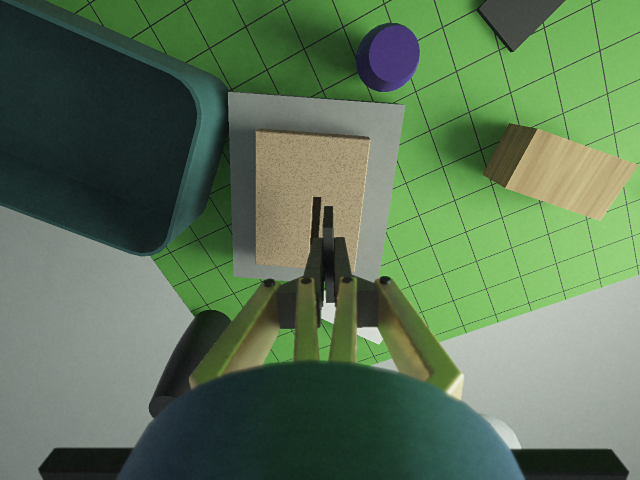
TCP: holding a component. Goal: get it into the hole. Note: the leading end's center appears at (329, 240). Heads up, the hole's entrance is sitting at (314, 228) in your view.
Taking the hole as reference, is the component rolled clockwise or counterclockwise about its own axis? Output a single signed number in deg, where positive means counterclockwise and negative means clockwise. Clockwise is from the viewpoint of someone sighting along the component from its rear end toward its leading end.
7
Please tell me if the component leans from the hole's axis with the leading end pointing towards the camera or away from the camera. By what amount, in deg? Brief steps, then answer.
If it were straight, the component would be seen about 23° from end-on
It's seen about 22° from end-on
Its rear end leans 23 - 22 = 1° towards the camera, so its leading end points away from the camera
So: Away, 1°
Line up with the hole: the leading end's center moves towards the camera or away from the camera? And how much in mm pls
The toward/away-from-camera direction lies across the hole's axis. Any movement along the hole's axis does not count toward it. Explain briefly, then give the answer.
Leading end at (329, 240), hole at (314, 228)
Gap along the axis ≈ 25.4 mm
Pushed straight in, it lands at (330, 225)
Its miss has a component of 4.4 px towards the camera
Scale that way ≈ 1.39 px/mm
Offset = 4.4 / 1.39 = 3.2 mm
So: Away, 3.2 mm
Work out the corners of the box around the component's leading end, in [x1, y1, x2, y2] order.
[324, 205, 335, 272]
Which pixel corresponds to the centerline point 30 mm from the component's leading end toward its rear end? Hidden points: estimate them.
(329, 261)
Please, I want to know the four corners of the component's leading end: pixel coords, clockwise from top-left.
(324, 206), (333, 205), (335, 271), (327, 272)
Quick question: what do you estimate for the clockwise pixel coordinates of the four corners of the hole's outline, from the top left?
(312, 196), (321, 197), (316, 257), (309, 256)
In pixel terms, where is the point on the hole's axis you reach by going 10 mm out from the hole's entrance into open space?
(313, 233)
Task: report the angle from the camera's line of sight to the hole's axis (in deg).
21°
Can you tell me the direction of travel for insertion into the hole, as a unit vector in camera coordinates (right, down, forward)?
[0.05, -0.39, 0.92]
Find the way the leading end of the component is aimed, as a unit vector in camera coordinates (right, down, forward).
[0.04, -0.38, 0.92]
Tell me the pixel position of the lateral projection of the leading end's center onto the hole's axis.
(312, 243)
